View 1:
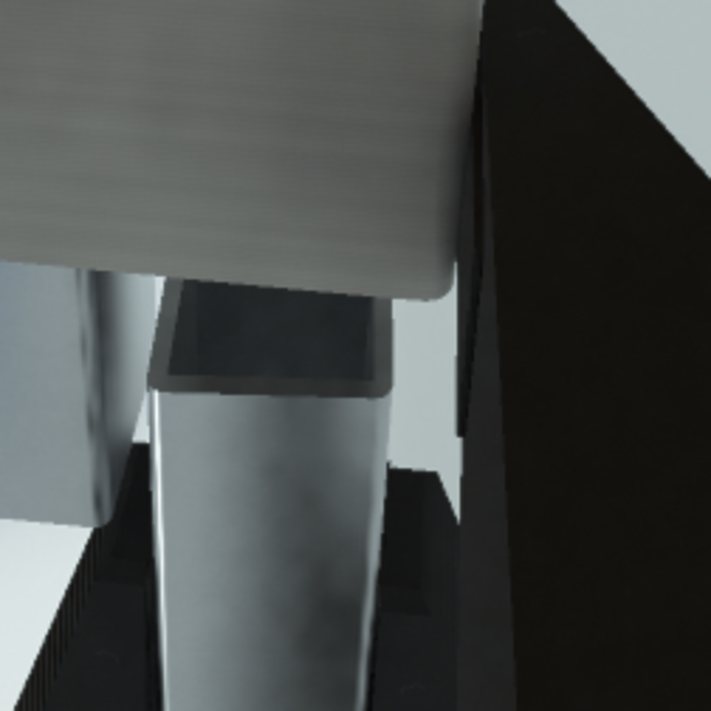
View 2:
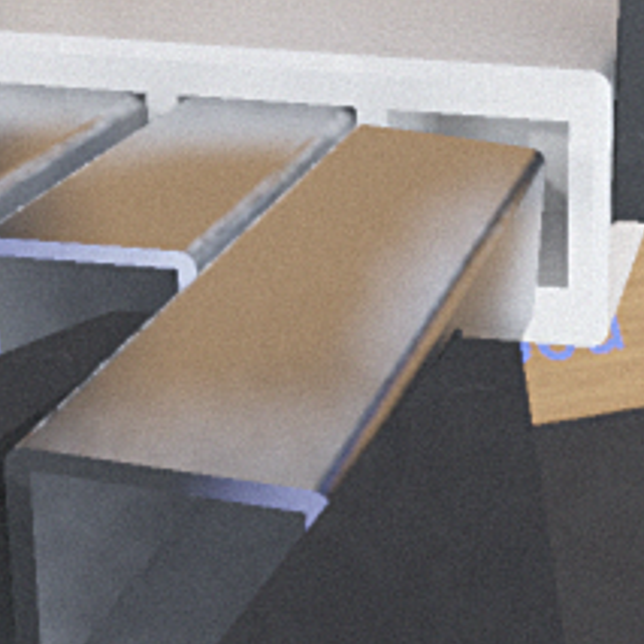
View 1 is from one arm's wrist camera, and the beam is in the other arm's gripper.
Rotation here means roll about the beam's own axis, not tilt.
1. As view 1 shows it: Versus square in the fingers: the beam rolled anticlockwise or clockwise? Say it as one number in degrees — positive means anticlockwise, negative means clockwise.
4

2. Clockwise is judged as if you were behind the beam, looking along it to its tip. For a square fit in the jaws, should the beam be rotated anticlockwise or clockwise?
Anticlockwise

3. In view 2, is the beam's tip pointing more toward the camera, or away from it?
Away
